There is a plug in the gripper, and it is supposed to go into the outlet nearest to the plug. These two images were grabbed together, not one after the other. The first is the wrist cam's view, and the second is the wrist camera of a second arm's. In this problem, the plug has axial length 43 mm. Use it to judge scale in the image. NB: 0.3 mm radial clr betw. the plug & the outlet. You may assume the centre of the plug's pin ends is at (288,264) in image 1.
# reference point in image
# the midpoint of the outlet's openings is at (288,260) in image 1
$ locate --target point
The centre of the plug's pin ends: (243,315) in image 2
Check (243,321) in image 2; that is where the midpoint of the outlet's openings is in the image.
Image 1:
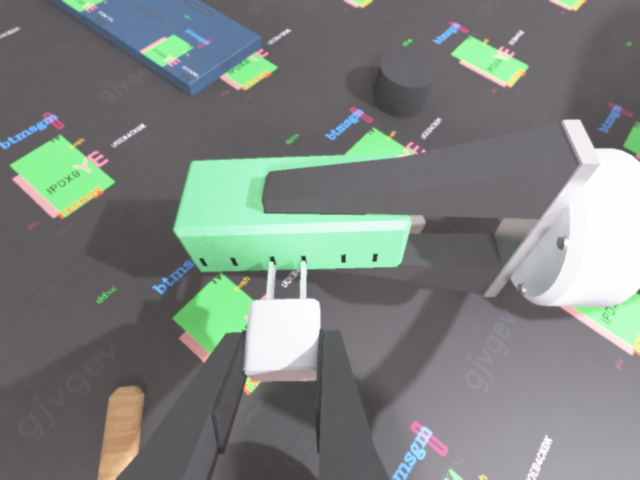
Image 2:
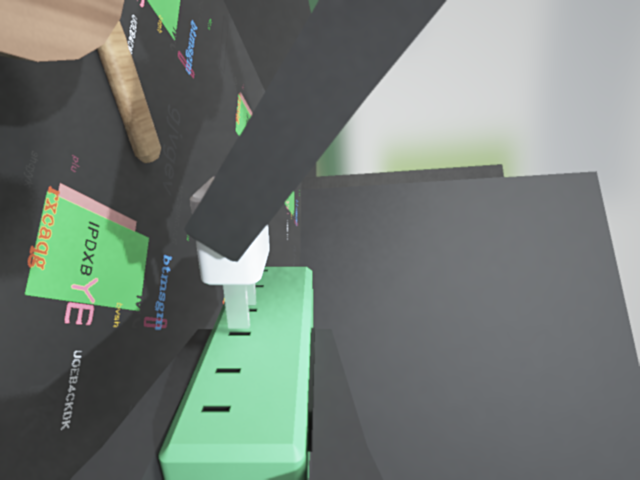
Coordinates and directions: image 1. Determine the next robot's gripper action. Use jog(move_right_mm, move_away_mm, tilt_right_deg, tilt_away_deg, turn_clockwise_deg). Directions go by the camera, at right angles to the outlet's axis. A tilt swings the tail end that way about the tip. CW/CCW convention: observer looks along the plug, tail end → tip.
jog(0.0, 0.0, 0, 0, 0)

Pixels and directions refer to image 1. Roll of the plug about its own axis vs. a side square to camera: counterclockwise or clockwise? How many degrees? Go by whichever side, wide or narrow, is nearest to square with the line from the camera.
8° counterclockwise

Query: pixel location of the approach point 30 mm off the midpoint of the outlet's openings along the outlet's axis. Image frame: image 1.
(284,331)

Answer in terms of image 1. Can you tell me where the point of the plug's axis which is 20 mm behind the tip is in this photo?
(285,311)

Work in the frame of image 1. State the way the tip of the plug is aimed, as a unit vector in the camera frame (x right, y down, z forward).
[0.00, -0.83, 0.55]

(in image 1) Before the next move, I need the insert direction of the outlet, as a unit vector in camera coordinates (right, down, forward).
[0.00, -0.83, 0.55]

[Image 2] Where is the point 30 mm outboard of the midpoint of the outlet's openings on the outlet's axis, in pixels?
(235,236)

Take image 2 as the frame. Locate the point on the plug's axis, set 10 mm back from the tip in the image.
(240,288)

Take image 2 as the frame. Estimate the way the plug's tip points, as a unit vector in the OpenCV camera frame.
[0.00, 0.92, 0.40]

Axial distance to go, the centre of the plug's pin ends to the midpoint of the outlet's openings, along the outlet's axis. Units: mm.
2.2 mm

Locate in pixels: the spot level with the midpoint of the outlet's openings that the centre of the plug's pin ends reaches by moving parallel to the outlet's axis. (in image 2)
(243,321)

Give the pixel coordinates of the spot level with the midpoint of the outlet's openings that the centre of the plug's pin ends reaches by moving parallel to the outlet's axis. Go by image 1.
(288,260)
